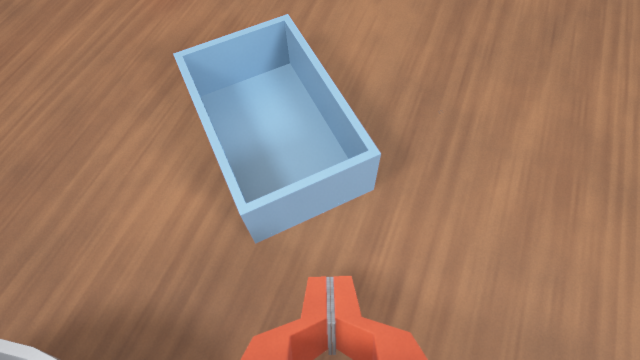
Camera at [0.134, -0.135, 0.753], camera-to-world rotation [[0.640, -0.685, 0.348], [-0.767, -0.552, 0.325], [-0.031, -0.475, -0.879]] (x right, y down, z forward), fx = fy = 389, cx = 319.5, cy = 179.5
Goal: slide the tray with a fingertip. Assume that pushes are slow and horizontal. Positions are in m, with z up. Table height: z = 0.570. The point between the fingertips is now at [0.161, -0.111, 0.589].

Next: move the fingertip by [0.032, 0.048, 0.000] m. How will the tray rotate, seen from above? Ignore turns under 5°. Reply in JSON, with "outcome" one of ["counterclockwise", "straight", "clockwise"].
{"outcome": "straight"}
